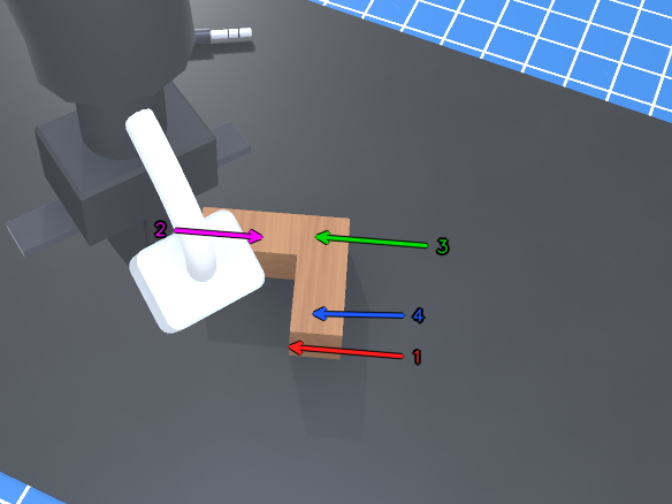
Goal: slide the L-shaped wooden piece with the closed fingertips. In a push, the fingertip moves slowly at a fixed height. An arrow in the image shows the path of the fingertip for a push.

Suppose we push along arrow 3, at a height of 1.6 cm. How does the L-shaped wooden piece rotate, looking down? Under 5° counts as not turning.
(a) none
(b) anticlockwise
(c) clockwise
b
